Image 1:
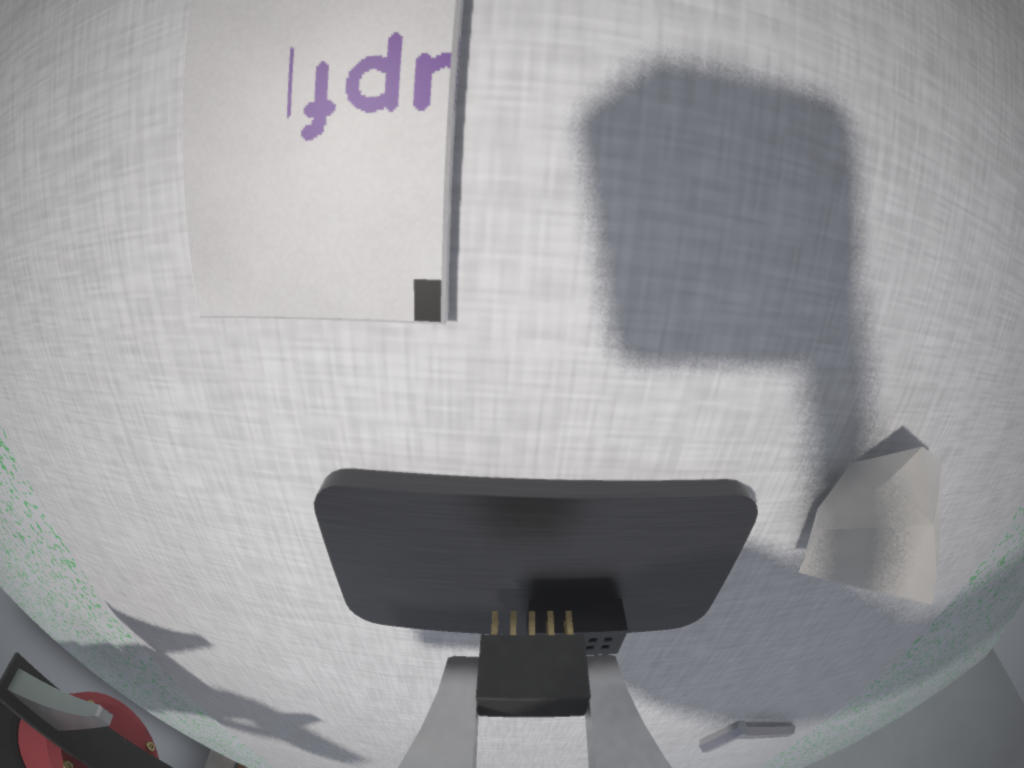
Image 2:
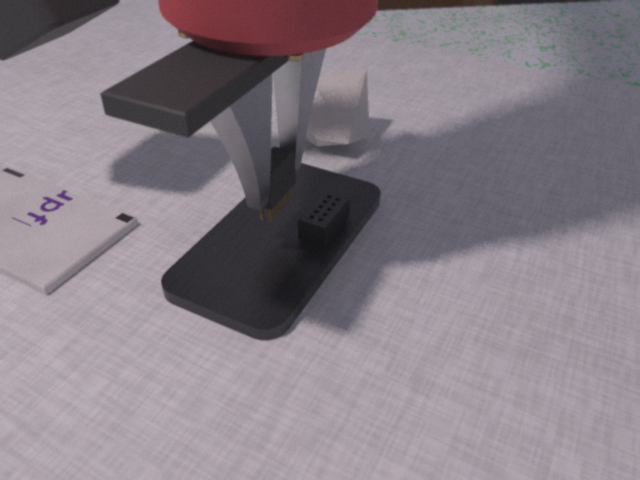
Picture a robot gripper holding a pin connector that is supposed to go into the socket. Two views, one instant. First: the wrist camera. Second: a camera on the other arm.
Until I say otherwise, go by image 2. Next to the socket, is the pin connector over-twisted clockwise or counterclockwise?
counterclockwise

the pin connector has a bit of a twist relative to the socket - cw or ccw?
ccw

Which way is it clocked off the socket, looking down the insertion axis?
Counterclockwise

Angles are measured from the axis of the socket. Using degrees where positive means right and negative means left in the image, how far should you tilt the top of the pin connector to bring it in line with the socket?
3°

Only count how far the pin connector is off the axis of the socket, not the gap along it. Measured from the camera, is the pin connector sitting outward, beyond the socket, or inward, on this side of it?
Inward

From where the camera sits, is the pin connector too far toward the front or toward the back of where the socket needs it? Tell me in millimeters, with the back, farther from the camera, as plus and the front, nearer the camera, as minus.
-3 mm

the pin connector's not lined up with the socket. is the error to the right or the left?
to the left
